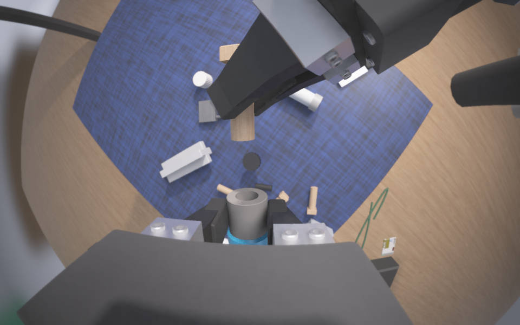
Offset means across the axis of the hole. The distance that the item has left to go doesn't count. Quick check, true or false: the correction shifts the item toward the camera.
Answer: True

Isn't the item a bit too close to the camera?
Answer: No

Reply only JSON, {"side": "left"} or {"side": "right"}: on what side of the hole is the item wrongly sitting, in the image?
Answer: {"side": "left"}

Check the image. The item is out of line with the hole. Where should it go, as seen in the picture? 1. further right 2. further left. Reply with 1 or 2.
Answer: 1

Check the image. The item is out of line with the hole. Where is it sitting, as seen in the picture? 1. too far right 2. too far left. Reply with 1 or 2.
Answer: 2
